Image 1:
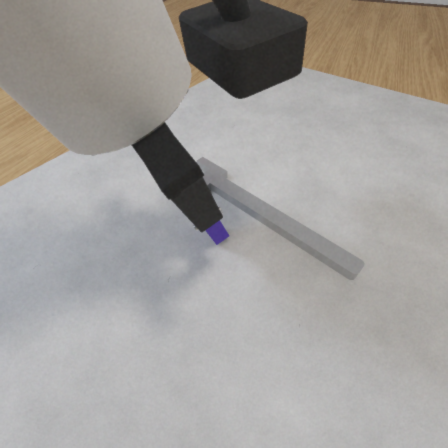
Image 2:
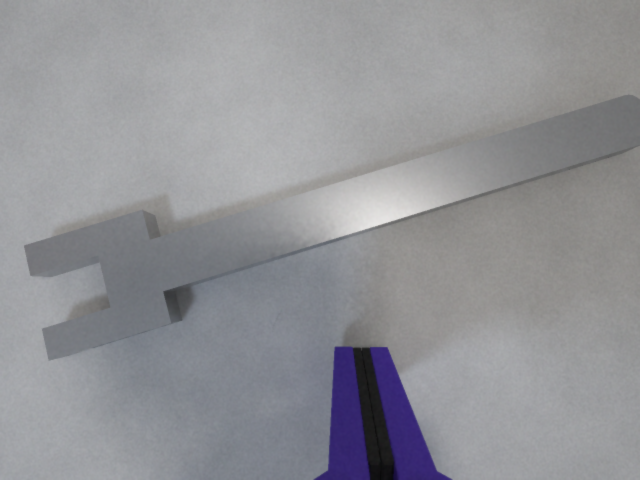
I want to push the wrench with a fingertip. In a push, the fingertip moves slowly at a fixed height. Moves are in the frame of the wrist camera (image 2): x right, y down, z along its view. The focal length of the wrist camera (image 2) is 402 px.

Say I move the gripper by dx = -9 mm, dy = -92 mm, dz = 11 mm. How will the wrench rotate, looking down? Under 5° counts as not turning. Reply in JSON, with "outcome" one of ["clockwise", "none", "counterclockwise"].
{"outcome": "counterclockwise"}
